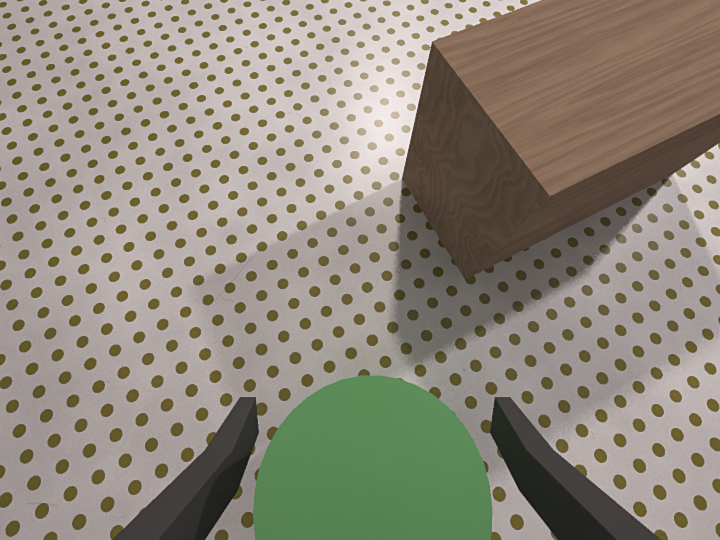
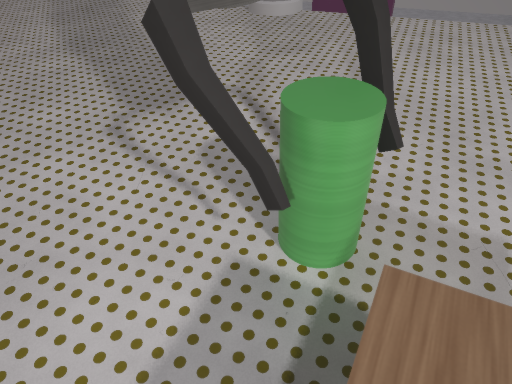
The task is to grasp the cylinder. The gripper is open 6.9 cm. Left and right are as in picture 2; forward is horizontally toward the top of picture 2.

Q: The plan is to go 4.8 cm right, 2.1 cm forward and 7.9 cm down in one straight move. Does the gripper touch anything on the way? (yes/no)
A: yes
